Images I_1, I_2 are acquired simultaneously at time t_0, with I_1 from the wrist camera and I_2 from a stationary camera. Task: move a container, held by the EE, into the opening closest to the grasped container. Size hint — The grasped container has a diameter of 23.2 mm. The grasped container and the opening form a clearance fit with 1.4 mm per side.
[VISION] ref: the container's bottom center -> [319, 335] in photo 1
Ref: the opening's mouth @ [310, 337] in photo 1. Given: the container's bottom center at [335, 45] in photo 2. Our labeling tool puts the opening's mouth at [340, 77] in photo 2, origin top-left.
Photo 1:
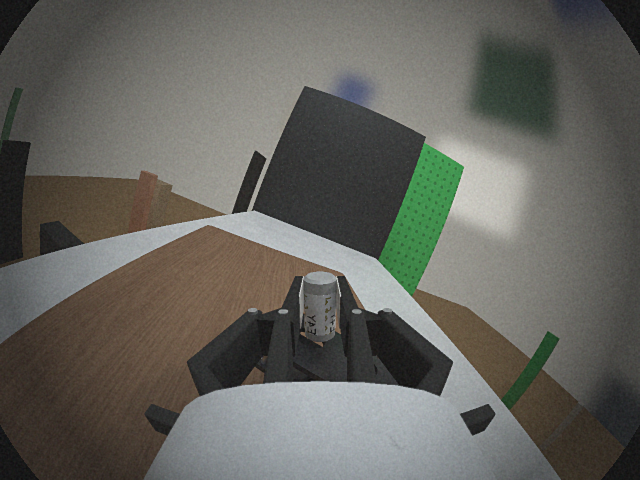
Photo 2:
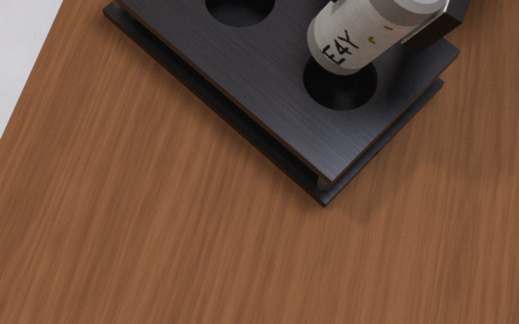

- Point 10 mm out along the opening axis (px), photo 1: [315, 328]
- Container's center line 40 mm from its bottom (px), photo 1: [319, 288]
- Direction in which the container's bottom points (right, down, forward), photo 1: [0.00, 0.98, 0.17]
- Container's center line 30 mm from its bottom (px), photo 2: [381, 4]
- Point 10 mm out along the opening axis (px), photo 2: [343, 62]
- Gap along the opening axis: 8.9 mm
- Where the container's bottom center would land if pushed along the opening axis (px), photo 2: [333, 59]
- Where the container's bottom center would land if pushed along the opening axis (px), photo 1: [315, 343]
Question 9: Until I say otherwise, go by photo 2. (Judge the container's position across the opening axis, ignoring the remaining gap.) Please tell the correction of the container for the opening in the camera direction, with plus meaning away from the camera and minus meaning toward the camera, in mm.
-6.7 mm
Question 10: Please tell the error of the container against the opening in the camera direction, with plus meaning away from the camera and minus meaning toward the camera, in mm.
+6.7 mm
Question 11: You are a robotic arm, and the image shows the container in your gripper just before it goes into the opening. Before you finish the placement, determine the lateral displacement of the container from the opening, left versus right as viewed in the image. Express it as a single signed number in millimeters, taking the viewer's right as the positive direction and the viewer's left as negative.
-3.7 mm
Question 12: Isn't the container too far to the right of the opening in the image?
No
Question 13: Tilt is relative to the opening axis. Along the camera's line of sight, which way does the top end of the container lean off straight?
Toward the camera
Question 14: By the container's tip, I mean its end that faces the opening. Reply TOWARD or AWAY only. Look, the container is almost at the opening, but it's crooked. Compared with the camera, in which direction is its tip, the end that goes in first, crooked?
AWAY
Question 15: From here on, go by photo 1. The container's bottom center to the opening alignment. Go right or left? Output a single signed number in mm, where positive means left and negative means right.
5.9
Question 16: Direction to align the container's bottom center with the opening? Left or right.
Left
